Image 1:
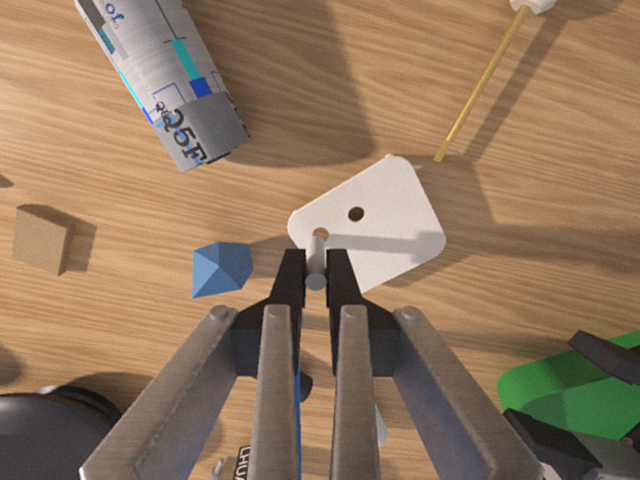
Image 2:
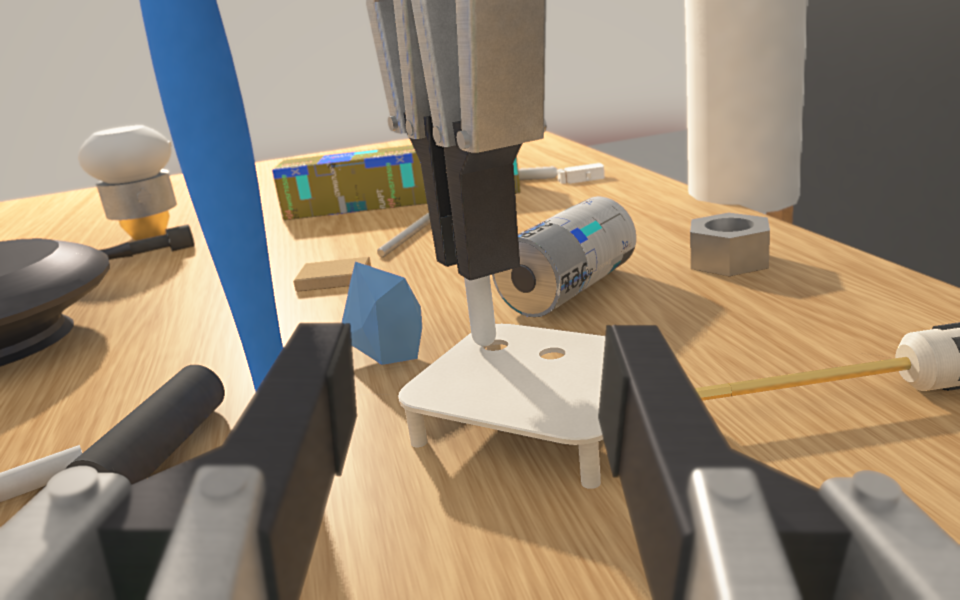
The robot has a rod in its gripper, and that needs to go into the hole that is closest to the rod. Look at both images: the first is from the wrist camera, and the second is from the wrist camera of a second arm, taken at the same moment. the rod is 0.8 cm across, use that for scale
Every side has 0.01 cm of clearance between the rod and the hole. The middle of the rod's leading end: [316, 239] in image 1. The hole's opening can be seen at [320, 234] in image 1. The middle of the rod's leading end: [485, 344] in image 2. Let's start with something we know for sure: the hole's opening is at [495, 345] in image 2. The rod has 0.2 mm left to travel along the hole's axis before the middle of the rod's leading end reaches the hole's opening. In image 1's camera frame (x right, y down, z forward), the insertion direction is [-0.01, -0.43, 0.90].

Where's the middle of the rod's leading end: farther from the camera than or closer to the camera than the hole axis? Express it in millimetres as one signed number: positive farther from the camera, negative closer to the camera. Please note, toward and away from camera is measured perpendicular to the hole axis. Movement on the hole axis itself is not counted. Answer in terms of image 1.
2.6
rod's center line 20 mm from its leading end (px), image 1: [316, 259]
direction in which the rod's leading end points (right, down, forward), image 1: [-0.01, -0.43, 0.90]
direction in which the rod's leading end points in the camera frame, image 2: [0.11, 0.92, 0.37]
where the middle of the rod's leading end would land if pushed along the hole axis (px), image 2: [485, 345]
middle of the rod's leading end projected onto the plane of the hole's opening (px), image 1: [316, 239]
